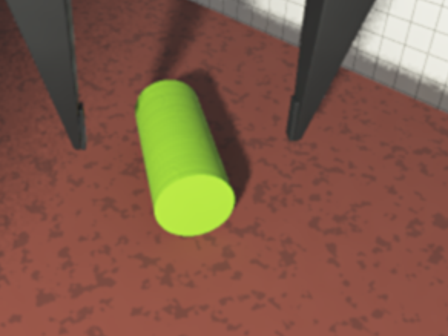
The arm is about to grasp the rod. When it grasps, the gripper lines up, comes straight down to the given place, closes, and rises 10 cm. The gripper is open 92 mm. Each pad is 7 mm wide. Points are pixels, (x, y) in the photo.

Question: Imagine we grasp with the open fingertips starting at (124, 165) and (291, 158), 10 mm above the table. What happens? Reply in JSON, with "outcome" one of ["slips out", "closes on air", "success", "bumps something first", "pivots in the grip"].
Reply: {"outcome": "success"}
